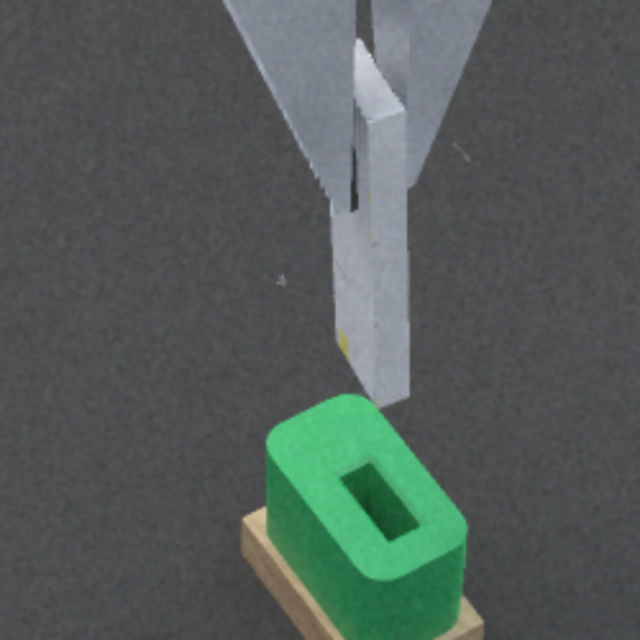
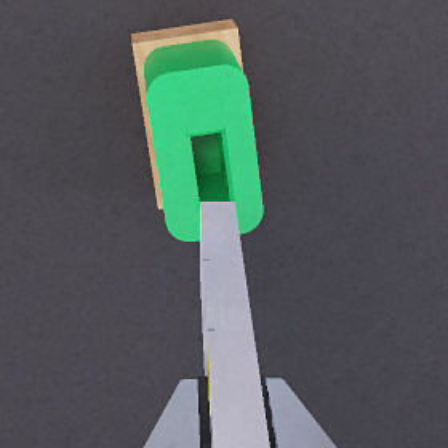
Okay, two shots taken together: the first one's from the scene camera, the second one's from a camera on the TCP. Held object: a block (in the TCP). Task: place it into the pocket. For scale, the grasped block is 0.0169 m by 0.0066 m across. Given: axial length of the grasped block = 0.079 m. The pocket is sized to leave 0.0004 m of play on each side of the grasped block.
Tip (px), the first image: [373, 369]
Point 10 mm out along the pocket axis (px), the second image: [215, 186]
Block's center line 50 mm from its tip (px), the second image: [230, 390]
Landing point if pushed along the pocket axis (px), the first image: [366, 501]

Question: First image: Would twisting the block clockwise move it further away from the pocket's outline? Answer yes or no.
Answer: Yes

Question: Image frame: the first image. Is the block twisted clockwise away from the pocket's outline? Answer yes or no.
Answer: Yes
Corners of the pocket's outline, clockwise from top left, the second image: [190, 138], [221, 133], [230, 203], [200, 208]

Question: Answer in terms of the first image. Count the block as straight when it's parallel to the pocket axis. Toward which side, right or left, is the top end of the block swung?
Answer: left

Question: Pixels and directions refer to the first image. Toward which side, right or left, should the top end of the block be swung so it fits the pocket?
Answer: right
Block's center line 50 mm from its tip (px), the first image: [367, 194]
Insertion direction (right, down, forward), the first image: [-0.02, 0.63, 0.78]

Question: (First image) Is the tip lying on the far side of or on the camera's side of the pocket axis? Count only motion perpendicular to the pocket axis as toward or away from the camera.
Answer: Camera's side

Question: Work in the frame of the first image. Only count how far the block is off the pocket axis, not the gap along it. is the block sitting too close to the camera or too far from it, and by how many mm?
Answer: too close to the camera, 1.0 mm

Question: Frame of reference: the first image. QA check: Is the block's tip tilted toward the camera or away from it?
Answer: The tip is tilted 3° away from the camera.
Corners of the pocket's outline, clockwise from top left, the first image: [338, 474], [370, 458], [421, 522], [388, 539]
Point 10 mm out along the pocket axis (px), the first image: [381, 466]
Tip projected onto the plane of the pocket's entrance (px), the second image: [199, 170]
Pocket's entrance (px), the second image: [210, 171]
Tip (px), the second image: [217, 241]
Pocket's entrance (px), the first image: [379, 498]

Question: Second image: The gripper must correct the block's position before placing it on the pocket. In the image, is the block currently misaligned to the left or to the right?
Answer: To the left

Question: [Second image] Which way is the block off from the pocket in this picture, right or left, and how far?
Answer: Left, 2.4 mm
